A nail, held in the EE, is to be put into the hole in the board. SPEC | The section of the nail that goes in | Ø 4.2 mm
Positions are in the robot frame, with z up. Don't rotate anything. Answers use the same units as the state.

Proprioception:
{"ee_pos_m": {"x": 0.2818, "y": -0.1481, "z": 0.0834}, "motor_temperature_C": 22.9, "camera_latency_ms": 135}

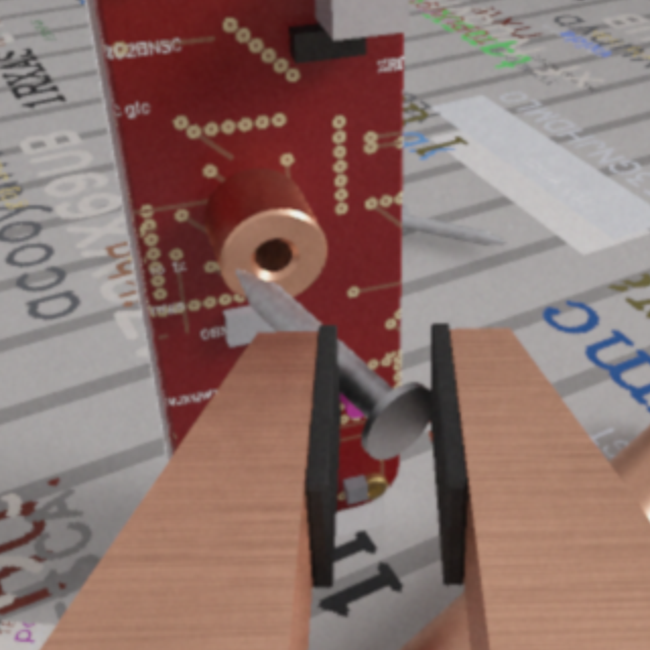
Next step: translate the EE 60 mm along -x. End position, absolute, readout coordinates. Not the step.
{"x": 0.2218, "y": -0.1481, "z": 0.0834}
